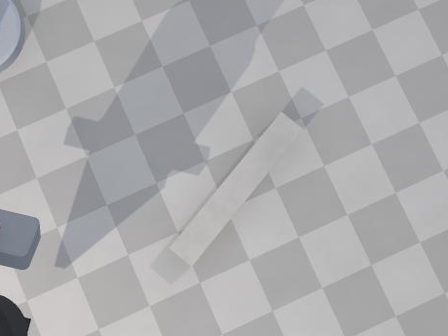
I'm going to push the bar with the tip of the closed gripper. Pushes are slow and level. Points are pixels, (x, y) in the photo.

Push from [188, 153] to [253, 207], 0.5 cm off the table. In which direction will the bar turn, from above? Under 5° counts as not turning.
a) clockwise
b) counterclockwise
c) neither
b
